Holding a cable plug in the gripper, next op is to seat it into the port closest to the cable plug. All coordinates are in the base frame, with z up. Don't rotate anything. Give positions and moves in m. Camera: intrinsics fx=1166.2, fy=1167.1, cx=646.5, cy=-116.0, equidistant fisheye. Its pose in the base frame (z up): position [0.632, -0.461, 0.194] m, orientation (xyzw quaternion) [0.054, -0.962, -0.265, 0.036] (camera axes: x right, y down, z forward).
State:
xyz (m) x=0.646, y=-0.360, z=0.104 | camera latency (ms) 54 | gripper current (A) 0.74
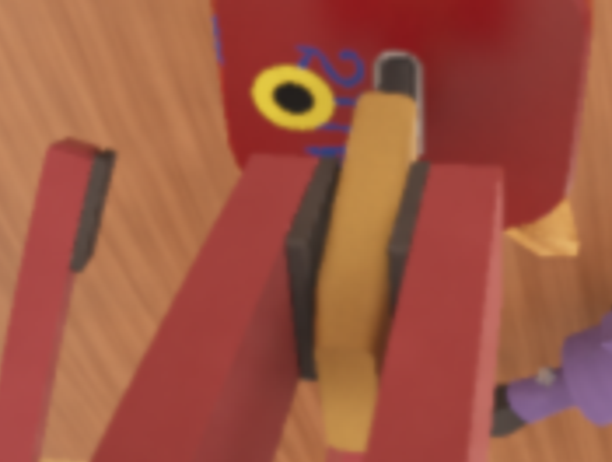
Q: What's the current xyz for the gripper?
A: x=0.646, y=-0.360, z=0.104
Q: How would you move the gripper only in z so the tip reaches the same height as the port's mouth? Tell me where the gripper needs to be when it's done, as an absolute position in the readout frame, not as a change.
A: x=0.646, y=-0.360, z=0.104
